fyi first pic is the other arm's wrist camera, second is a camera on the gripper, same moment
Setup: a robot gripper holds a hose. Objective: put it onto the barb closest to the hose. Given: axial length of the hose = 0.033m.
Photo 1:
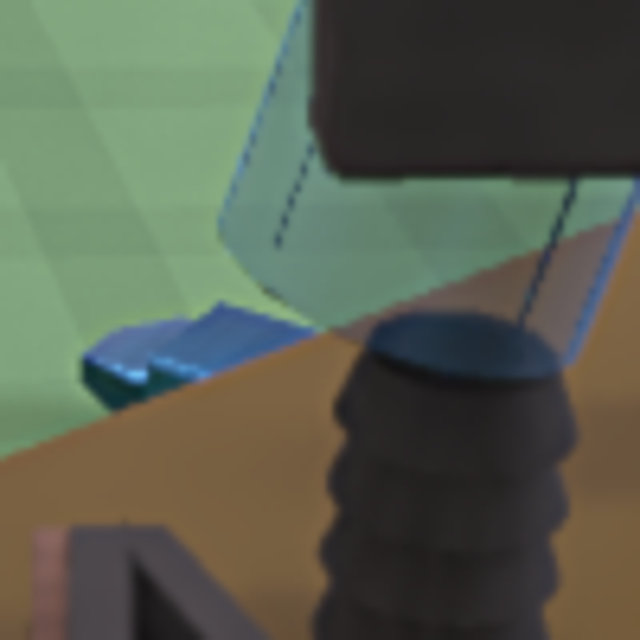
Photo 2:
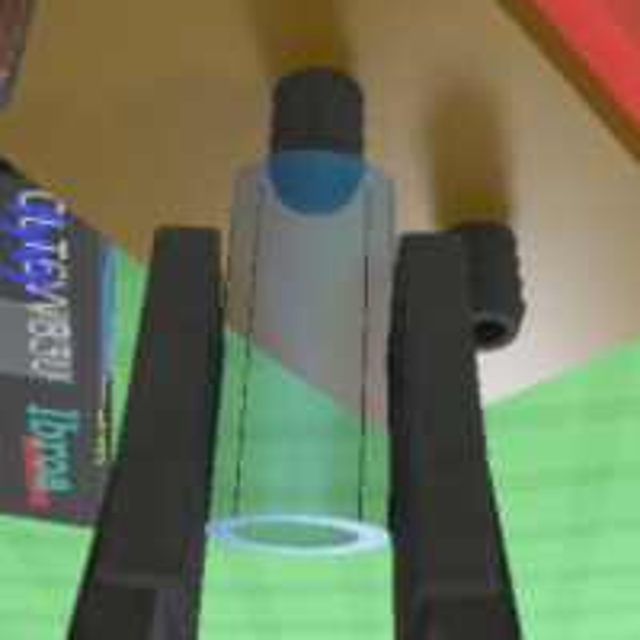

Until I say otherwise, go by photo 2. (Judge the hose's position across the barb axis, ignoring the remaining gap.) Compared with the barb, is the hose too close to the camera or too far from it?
Too close

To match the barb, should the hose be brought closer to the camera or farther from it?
Farther

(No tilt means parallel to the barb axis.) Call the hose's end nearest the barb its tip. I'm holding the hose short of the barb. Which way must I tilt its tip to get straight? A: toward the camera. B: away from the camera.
B

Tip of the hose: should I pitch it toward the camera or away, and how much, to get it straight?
Away, 14°

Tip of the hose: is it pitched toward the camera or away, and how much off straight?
Toward, 14°
